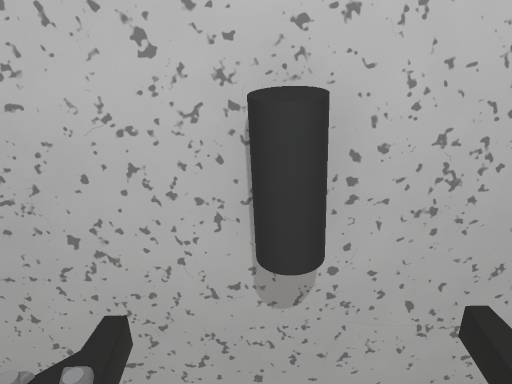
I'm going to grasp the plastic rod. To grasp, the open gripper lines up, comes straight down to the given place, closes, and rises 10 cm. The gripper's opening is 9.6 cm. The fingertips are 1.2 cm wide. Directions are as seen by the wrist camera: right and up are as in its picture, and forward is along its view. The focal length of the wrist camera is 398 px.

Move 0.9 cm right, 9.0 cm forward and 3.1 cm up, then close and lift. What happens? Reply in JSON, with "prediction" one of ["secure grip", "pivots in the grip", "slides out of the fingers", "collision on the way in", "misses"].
{"prediction": "secure grip"}

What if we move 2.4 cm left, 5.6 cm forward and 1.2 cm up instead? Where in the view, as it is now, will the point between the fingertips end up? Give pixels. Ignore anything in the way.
[227, 254]

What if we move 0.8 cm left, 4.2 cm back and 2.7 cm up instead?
[273, 255]

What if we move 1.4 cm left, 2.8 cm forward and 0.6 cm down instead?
[247, 315]
